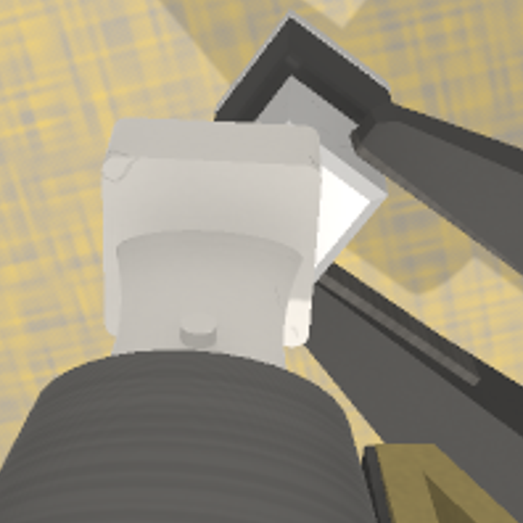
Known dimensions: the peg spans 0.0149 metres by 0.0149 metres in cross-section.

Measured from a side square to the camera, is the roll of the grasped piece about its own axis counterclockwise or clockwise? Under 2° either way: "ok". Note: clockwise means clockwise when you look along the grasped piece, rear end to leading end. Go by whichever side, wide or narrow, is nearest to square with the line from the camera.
counterclockwise
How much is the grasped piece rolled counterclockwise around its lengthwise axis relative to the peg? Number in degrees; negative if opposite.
34
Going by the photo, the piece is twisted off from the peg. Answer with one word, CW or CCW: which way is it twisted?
CCW
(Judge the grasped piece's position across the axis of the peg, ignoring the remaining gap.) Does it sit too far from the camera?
No.
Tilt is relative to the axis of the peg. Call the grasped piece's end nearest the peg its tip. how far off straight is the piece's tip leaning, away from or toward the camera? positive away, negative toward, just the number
-10°
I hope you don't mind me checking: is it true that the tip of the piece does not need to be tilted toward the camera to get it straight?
Yes
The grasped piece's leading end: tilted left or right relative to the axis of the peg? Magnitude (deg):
2° left
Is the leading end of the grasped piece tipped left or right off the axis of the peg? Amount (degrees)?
2° left
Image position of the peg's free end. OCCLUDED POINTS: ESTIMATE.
[300, 210]
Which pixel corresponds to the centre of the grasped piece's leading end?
[213, 210]
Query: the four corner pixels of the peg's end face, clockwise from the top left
[290, 142], [370, 201], [309, 275], [230, 218]
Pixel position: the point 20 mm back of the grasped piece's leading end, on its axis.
[202, 320]
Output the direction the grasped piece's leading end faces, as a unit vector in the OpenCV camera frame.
[0.11, -0.52, 0.85]
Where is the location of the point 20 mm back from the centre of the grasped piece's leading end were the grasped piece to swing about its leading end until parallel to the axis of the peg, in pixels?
[197, 284]
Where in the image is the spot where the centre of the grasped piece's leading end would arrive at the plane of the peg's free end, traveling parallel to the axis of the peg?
[224, 160]
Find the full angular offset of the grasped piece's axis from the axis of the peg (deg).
11
